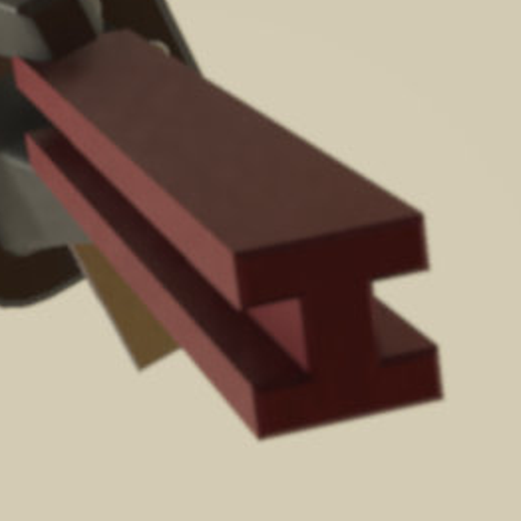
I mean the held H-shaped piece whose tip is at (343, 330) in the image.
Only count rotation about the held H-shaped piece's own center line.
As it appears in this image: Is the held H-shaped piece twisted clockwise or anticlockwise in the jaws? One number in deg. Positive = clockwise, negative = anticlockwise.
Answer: 18

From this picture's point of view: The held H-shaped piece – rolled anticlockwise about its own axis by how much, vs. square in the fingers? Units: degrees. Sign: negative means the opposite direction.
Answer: -18

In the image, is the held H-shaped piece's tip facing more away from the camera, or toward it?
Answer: toward
